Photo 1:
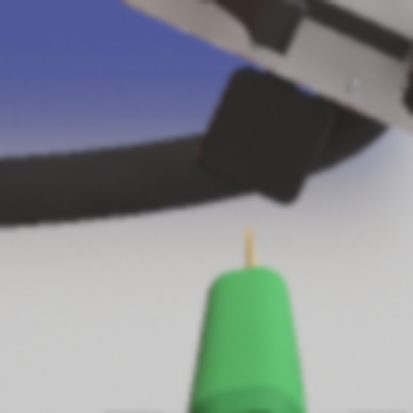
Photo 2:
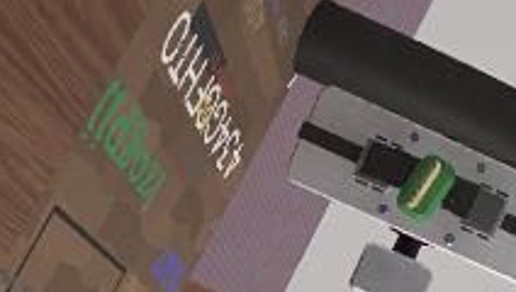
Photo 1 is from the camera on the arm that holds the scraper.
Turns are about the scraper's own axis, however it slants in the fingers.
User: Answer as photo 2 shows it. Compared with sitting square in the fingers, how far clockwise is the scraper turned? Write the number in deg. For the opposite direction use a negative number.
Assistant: 10
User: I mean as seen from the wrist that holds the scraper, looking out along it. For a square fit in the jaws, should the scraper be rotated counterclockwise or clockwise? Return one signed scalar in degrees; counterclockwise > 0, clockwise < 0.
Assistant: -10
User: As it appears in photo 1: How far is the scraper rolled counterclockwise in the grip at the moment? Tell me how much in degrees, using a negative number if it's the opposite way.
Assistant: 10
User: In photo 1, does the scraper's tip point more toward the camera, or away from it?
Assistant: away
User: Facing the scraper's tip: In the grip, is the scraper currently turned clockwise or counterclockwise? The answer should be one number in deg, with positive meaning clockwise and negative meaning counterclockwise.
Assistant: 10
